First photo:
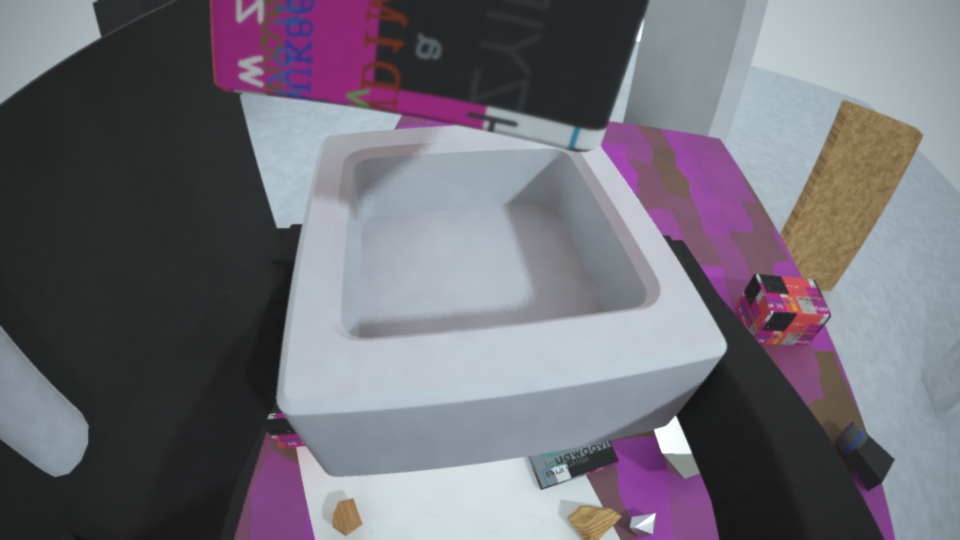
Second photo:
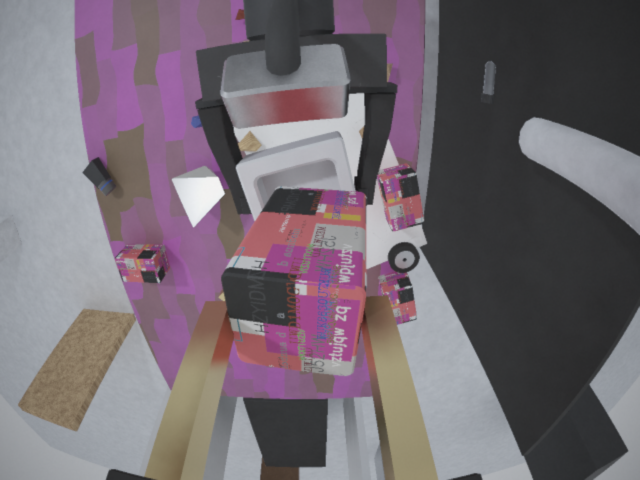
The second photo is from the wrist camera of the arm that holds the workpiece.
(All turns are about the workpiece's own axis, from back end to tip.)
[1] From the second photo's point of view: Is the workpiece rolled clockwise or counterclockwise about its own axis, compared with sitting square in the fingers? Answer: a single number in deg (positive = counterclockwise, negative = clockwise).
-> -4
